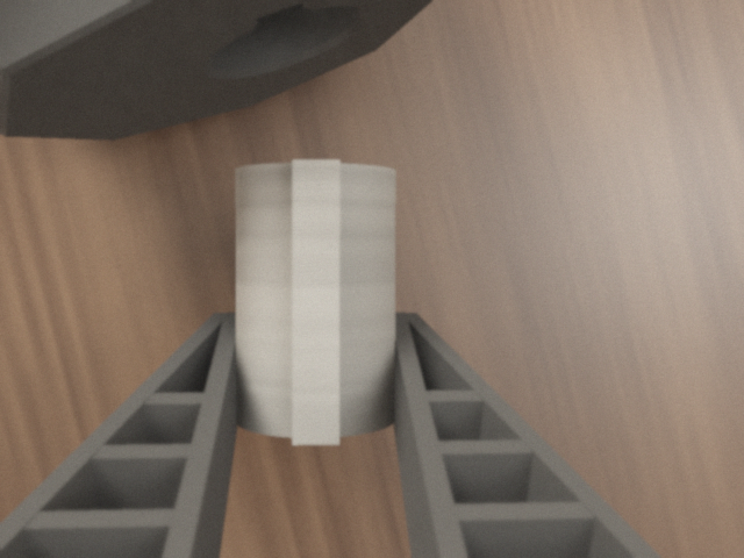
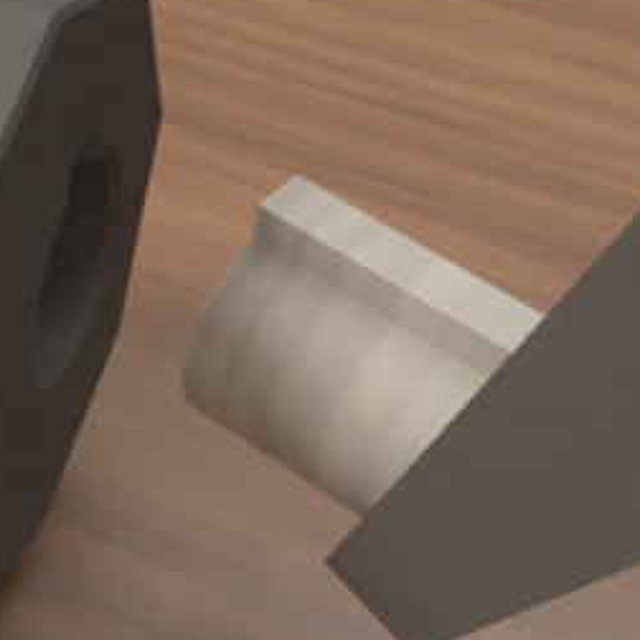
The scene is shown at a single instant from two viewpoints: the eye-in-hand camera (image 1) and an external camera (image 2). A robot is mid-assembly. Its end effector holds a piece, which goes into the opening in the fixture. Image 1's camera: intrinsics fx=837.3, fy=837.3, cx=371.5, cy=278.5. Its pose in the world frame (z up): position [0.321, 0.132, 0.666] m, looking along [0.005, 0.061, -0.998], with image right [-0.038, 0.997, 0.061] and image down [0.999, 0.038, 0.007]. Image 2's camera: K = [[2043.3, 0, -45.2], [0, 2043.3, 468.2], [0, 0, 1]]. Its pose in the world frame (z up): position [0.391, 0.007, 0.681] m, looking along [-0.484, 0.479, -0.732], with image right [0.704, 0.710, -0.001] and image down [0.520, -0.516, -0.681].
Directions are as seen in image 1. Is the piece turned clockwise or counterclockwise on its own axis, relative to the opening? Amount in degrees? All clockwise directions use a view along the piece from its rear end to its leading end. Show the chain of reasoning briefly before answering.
Across its leading end, its midline runs from (236, 169) to (394, 171)
Matched to the opening, that would run from (236, 169) to (394, 171)
So it's rolled about 0°
Answer: 0°
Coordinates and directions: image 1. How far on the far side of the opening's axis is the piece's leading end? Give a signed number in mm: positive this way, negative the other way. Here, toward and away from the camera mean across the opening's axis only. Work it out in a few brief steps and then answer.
Image 1: leading end at (316, 170), opening at (286, 44)
Image 2: leading end at (255, 308), opening at (78, 270)
Let g be the gap along the axis, d the offset away from image 1's camera, and s the offset to the right in image 1
s ≈ -2.1 mm
In image 1 it looks 17.5 mm out along the axis: 0.97 g + 0.26 d = 17.5
In image 2 it looks -1.1 mm across the axis (down is positive): 0.7 d - 0.71 s = -1.1
Solving: g = 19.0 mm, d = -3.7 mm
Answer: -3.7
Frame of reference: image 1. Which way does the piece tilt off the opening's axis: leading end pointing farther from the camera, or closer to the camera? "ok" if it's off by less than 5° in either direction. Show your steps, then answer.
If it were straight, the piece would be seen about 83° from end-on
It's seen about 85° from end-on
Its rear end leans 85 - 83 = 2° farther from the camera, so its leading end points closer to the camera
Answer: ok
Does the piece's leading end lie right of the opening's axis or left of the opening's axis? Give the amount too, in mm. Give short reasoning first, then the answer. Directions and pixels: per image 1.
Leading end at (316, 170), opening at (286, 44)
Gap along the axis ≈ 19.2 mm
Pushed straight in, it lands at (270, 42)
Its miss has a component of 14.6 px left
Scale that way ≈ 6.94 px/mm
Offset = 14.6 / 6.94 = 2.1 mm
Answer: 2.1 mm left
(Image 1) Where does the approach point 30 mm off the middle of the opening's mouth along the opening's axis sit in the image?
(355, 238)
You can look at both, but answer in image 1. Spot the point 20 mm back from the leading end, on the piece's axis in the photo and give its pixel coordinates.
(316, 310)
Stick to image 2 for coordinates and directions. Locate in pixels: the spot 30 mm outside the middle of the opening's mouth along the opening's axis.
(365, 351)
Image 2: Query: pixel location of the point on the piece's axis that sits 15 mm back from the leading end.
(382, 385)
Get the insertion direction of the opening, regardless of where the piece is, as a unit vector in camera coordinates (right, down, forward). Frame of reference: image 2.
[-0.92, -0.29, 0.27]
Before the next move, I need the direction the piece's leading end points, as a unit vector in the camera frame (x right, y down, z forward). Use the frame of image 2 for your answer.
[-0.73, -0.52, 0.44]
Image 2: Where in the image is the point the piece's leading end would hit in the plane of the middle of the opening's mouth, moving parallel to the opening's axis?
(71, 256)
